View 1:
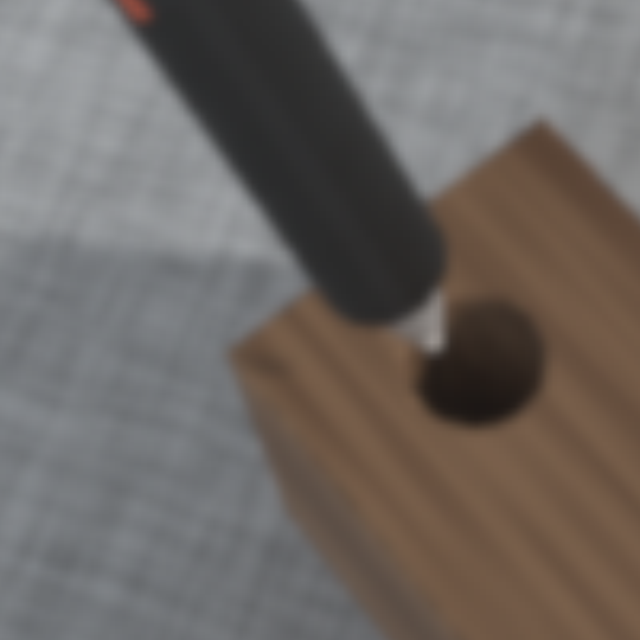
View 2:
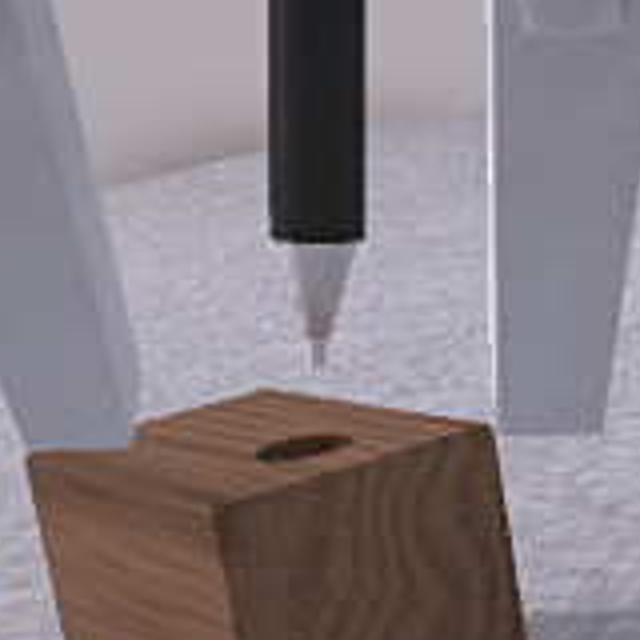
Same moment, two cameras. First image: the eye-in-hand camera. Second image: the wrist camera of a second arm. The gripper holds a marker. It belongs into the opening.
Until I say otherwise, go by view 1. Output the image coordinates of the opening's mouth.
(474, 359)
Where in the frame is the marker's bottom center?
(434, 343)
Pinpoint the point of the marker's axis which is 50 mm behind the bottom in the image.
(241, 51)
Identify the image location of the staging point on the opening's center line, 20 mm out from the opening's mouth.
(451, 253)
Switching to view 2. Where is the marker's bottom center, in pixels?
(317, 368)
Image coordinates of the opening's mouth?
(305, 445)
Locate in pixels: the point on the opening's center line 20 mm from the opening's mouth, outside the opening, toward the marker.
(276, 282)
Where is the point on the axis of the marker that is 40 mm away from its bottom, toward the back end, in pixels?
(317, 26)
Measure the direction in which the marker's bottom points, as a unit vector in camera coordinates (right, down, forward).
[-0.01, 0.97, 0.22]
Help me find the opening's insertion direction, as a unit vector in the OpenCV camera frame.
[0.16, 0.96, 0.22]
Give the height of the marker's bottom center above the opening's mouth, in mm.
9 mm
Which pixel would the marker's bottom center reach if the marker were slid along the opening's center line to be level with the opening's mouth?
(330, 437)
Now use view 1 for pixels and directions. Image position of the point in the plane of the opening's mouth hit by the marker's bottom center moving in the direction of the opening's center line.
(445, 386)
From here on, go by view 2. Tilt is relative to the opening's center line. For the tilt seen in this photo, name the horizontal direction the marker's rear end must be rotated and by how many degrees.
Left, 10°
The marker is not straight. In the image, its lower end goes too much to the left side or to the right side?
left
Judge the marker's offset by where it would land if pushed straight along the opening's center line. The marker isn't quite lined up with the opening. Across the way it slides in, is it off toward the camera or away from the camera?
away
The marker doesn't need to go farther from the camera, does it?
No, it doesn't.
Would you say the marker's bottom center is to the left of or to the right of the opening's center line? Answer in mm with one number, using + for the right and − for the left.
3
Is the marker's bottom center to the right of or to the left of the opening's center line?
Right
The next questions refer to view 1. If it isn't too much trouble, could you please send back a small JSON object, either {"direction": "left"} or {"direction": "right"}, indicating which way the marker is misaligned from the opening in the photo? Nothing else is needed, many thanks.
{"direction": "left"}
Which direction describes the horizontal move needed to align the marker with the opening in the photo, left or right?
Right
